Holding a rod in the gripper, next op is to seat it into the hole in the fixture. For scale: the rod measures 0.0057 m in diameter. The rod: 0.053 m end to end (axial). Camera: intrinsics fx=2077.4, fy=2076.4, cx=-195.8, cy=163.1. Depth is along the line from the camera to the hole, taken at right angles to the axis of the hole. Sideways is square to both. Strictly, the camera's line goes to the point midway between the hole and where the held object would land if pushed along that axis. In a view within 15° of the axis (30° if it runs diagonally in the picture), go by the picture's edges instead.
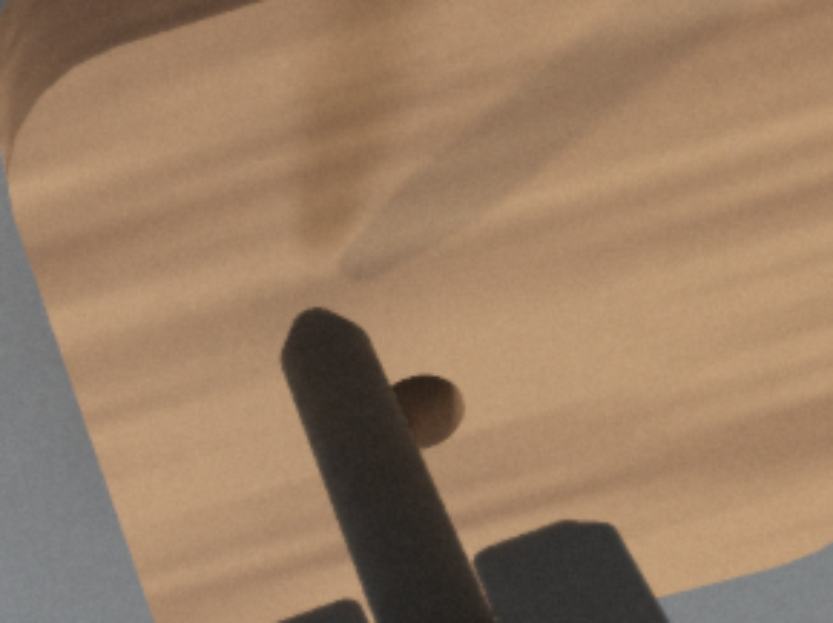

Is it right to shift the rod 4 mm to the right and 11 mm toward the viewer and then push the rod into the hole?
Not yet. That move goes the wrong way. Tilt the rod's tail end 2 degrees away from the viewer, pivoting on its tip. Shift the rod 4 mm to the right and 11 mm away from the viewer. Then guide it straight in.
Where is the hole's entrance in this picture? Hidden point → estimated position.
[418, 413]
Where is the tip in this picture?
[314, 327]
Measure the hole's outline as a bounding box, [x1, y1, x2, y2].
[372, 374, 464, 450]
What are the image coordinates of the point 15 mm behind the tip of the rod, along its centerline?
[370, 463]
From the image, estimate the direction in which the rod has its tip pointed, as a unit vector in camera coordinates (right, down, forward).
[0.01, -0.45, 0.90]
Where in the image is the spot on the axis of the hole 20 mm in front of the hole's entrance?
[510, 613]
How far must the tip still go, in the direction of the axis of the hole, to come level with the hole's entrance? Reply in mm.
3 mm
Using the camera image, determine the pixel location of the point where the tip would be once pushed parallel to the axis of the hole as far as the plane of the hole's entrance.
[306, 306]
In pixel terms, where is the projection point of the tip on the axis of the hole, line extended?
[428, 435]
